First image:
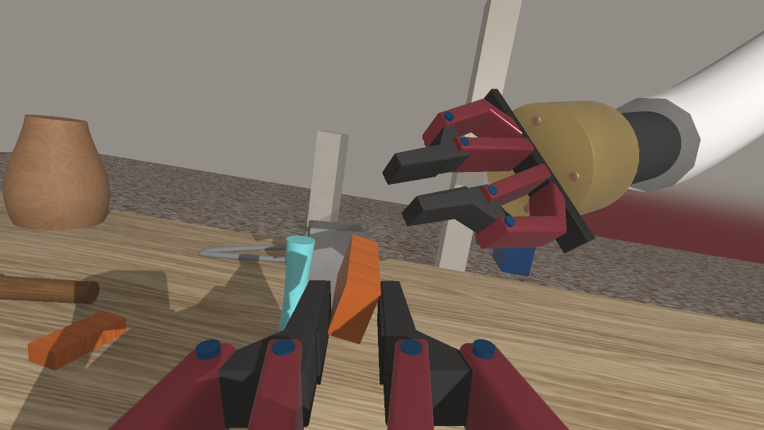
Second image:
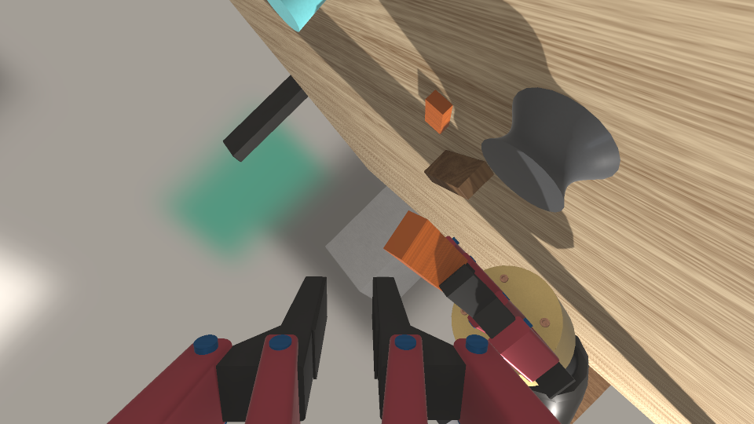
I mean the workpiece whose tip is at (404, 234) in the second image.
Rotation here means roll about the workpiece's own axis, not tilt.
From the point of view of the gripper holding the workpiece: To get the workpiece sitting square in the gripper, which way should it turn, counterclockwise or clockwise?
counterclockwise
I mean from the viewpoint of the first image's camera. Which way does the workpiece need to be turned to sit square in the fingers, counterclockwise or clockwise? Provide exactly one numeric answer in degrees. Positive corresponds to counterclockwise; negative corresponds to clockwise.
+19
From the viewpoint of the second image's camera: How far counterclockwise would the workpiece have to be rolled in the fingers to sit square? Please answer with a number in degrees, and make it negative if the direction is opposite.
-19
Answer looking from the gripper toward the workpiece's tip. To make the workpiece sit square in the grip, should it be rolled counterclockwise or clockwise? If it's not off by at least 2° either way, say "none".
counterclockwise
